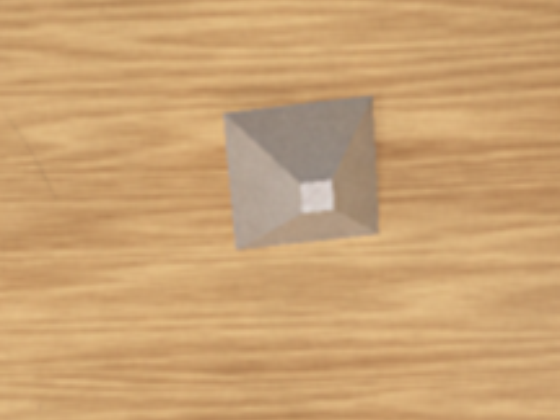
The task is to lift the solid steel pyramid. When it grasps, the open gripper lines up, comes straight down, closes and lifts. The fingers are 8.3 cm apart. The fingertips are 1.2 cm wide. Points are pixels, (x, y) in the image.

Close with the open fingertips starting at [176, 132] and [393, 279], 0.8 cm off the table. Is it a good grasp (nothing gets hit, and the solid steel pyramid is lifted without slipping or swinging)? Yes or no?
No
